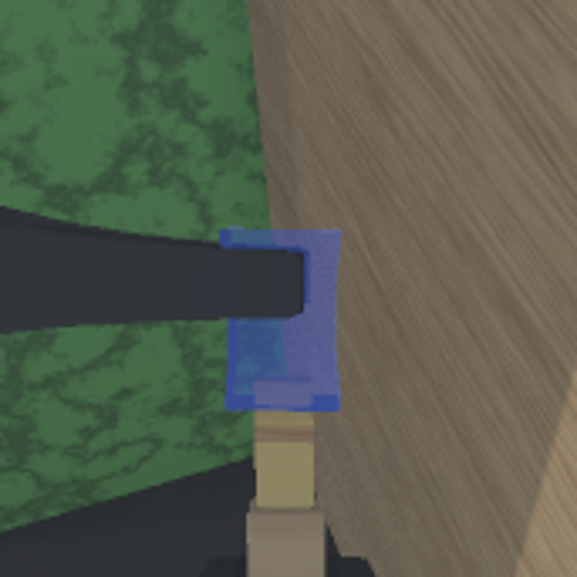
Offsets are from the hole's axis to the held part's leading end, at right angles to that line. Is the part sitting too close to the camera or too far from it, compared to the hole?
Too close

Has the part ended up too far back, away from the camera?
No

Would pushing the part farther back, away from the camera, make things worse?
No
